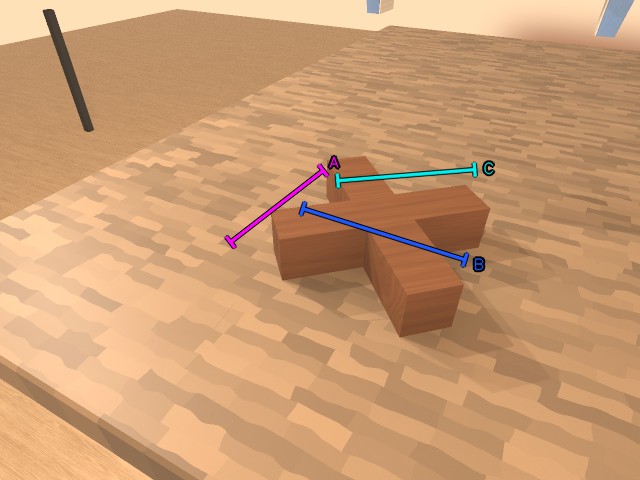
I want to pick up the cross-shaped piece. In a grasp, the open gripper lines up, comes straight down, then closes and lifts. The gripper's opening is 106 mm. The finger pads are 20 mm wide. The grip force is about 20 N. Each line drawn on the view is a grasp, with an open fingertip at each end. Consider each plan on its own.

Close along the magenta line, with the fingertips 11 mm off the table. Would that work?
No

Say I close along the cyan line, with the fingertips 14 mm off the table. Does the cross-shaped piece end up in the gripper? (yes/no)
no
